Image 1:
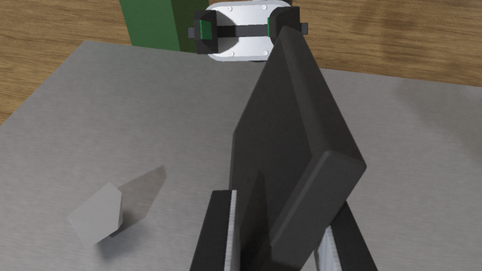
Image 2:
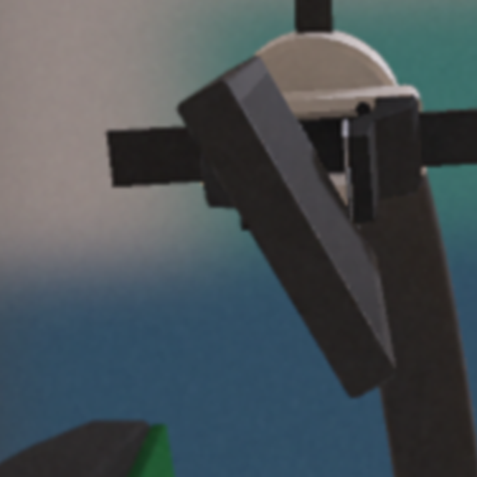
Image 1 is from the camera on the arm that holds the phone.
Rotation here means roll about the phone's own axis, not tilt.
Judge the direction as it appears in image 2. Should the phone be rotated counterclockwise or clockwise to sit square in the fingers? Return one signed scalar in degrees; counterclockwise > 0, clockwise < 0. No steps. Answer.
-25.2
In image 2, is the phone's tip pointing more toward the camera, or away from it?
toward
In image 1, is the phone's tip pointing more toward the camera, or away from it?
away
